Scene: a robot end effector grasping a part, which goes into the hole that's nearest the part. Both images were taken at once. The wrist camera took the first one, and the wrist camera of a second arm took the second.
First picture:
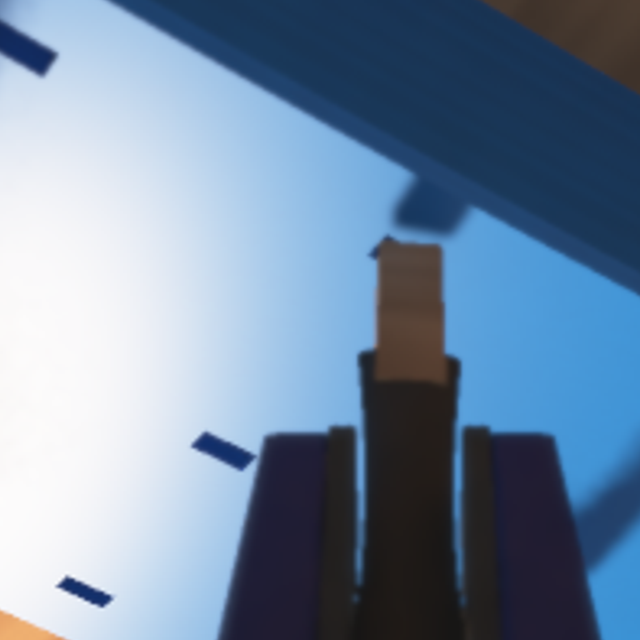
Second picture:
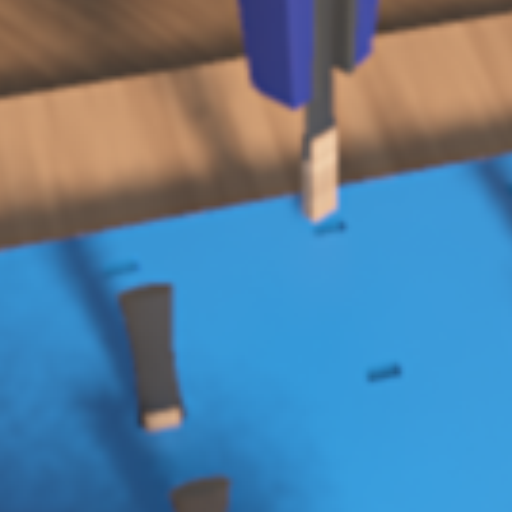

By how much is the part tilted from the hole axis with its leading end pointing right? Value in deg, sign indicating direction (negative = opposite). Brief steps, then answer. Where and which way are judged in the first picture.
Leading end at (409, 253)
30 mm back along its center line: (409, 586)
If it were straight, that would be at (370, 623)
The difference has a component of 34.1 px right
At about 19.0 px/mm, that's 34.1 / 19.0 = 1.8 mm
Its back end leans asin(1.8 / 30) = 3° that way, so its leading end points left
So: -3
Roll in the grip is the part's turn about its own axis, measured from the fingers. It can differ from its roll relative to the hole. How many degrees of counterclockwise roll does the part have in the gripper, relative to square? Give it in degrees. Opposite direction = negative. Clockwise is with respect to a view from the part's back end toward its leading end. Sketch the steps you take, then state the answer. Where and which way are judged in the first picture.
Across its leading end, its midline runs from (378, 250) to (440, 256)
Square in the fingers, that would run from (377, 253) to (441, 253)
So it's rolled about 6° clockwise
So: -6
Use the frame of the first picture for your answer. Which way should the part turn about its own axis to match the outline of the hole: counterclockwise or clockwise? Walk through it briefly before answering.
Across its leading end, its midline runs from (378, 250) to (440, 256)
Matched to the hole, that would run from (383, 239) to (435, 267)
So it's rolled about 28° counterclockwise
So: clockwise
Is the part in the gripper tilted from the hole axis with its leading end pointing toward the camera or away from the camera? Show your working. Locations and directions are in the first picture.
If it were straight, the part would be seen about 43° from end-on
It's seen about 36° from end-on
Its back end leans 43 - 36 = 7° toward the camera, so its leading end points away from the camera
So: away
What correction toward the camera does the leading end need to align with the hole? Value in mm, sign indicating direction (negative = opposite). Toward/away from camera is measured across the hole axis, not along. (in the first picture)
-1.9
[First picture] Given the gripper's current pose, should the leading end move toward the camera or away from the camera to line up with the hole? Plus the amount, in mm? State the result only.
away, 1.9 mm
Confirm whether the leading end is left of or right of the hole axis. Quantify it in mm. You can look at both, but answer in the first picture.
right, 0.2 mm
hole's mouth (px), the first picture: (405, 260)
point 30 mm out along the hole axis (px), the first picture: (367, 622)
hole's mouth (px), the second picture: (327, 226)
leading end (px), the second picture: (319, 212)
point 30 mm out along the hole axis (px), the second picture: (337, 65)
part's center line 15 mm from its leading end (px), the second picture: (319, 127)
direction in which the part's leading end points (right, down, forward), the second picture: [-0.01, 0.63, 0.77]
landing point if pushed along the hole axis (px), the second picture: (319, 218)
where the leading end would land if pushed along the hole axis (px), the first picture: (410, 240)
